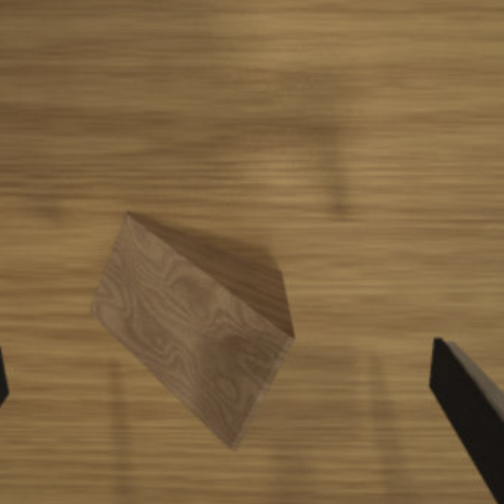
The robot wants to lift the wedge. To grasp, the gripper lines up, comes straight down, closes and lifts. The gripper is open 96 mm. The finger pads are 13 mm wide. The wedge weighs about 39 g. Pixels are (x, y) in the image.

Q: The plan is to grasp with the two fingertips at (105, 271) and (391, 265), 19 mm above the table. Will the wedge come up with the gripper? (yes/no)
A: no
